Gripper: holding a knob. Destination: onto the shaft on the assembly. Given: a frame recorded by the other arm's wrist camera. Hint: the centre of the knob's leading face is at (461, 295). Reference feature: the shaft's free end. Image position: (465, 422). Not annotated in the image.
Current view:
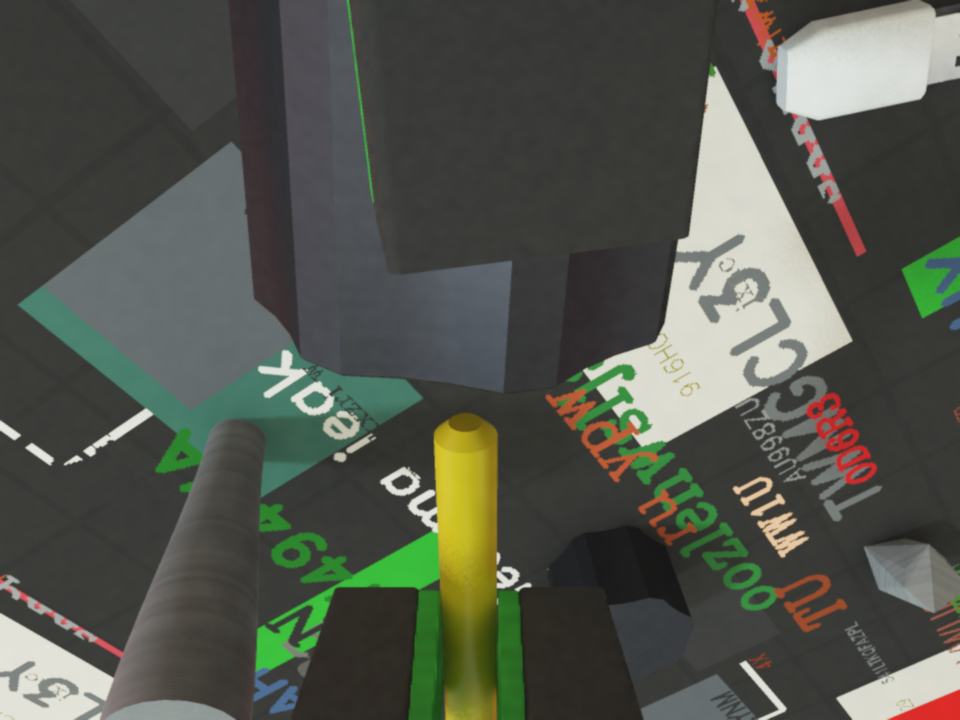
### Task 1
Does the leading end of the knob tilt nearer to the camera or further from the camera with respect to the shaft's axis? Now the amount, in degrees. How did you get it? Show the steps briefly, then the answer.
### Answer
Leading end at (461, 295)
10 mm back along its center line: (465, 177)
If it were straight, that would be at (459, 178)
The difference has a component of 0.8 px further from the camera
At about 3.83 px/mm, that's 0.8 / 3.83 = 0.2 mm
Its back end leans asin(0.2 / 10) = 1° that way, so its leading end points nearer to the camera
Answer: 1 degree nearer
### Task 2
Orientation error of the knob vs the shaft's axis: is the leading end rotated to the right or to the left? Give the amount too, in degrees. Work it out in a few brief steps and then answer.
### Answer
Leading end at (461, 295)
10 mm back along its center line: (465, 177)
If it were straight, that would be at (459, 178)
The difference has a component of 6.9 px to the right
At about 12.91 px/mm, that's 6.9 / 12.91 = 0.5 mm
Its back end leans asin(0.5 / 10) = 3° that way, so its leading end points to the left
Answer: 3 degrees left
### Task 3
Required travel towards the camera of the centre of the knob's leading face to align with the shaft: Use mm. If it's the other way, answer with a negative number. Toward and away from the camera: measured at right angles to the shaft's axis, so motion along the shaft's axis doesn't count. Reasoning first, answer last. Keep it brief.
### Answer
Leading end at (461, 295), shaft at (465, 422)
Gap along the axis ≈ 12.6 mm
Pushed straight on, it lands at (463, 422)
Its miss has a component of 0.2 px nearer to the camera
Scale that way ≈ 6.1 px/mm
Offset = 0.2 / 6.1 = 0.0 mm
Answer: 0.0
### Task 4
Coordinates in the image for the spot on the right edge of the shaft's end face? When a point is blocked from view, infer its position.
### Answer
(482, 422)
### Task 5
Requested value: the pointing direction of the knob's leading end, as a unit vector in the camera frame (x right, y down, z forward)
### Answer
[-0.05, 0.88, 0.47]
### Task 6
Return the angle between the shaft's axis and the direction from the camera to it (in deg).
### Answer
57
